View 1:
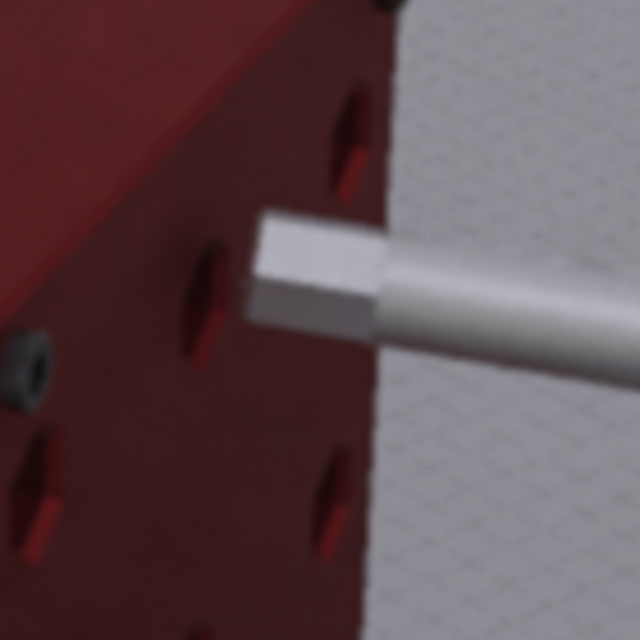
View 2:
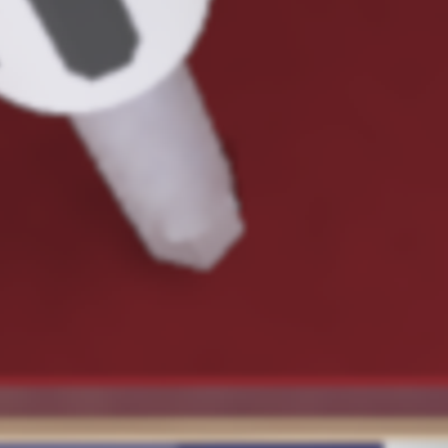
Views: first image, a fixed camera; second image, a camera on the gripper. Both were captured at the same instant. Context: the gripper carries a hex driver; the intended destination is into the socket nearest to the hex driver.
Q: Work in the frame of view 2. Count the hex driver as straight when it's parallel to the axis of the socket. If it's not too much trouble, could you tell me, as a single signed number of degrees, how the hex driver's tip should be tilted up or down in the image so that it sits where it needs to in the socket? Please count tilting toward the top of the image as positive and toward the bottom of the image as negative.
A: +7°

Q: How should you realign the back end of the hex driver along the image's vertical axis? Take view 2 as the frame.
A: Tilt it down

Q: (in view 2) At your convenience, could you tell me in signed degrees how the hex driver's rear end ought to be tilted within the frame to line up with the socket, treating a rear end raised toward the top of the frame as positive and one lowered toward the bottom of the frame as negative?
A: -7°

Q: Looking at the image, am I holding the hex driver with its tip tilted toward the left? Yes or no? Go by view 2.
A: No

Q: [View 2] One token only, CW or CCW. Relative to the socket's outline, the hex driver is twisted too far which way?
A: CCW

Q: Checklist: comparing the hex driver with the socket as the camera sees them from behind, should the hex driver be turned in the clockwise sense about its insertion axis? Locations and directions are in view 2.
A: Yes

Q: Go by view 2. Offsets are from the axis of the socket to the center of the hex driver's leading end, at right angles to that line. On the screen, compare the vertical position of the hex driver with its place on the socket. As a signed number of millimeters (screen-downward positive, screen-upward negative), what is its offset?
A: +4.5 mm

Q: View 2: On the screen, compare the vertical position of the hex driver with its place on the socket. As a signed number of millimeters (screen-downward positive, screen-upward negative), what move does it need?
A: -4.5 mm
